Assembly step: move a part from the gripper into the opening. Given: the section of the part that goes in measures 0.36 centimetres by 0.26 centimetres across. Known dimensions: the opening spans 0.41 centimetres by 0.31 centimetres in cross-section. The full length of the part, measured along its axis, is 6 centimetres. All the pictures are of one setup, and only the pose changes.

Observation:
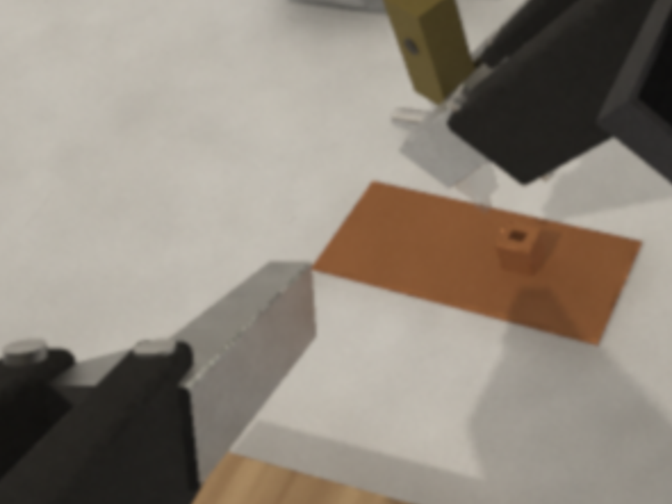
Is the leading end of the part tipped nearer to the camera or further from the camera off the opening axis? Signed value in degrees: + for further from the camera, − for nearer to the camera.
+2

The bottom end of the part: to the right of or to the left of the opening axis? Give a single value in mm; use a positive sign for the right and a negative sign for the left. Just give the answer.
-6.1

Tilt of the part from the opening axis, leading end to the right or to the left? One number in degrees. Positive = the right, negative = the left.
+2

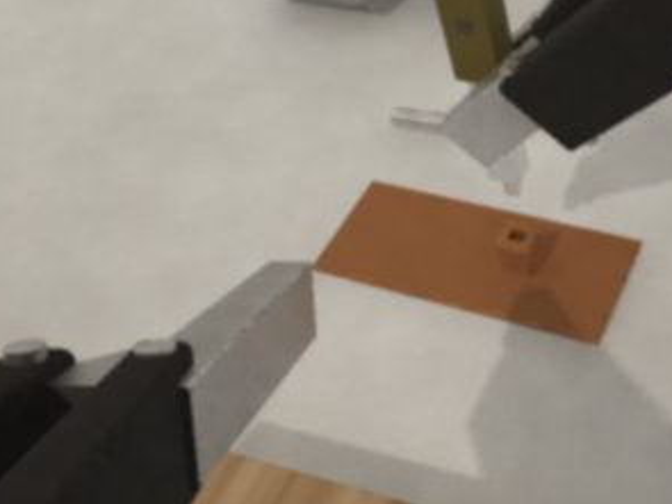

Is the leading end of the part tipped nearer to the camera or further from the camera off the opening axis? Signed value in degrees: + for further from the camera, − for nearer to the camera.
0

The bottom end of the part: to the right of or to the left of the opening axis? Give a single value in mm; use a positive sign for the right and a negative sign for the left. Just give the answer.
+1.4

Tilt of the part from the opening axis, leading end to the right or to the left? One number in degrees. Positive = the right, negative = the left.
0

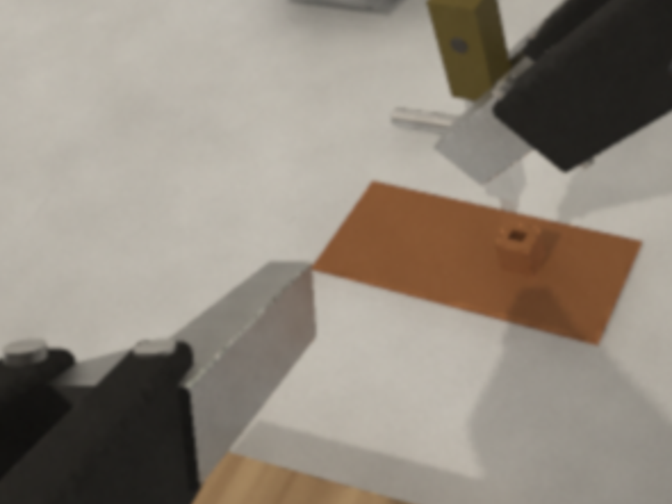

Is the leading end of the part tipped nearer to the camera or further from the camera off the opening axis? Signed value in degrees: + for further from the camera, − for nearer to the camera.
0

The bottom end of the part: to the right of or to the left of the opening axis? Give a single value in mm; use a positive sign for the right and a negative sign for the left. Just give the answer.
0.0

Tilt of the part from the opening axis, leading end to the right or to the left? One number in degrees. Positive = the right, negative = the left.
0

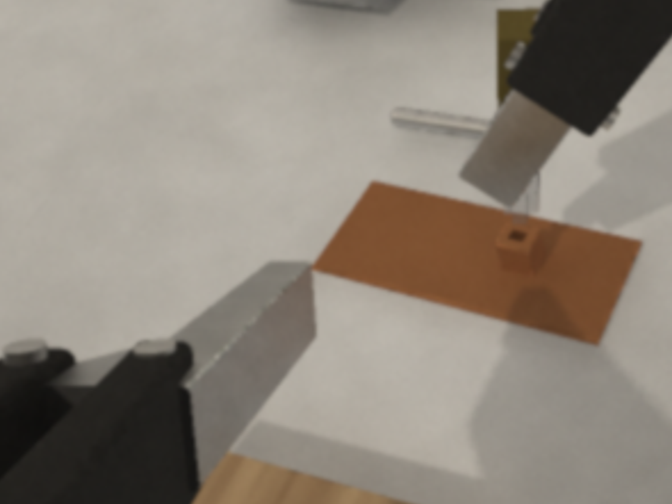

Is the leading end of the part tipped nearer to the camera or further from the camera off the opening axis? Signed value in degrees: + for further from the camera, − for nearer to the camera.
+6

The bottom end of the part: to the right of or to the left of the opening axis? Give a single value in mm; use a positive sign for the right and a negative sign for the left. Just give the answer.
+1.3

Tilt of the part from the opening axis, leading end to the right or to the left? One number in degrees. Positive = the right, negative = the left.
-8

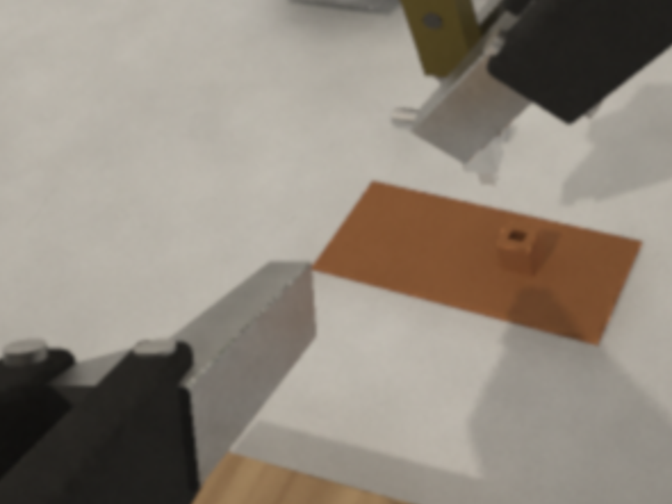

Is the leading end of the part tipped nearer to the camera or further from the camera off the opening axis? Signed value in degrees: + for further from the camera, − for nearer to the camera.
+4

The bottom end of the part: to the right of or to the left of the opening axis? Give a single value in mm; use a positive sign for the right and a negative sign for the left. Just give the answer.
-3.3

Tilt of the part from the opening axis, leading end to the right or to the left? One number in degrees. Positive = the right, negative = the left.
+1
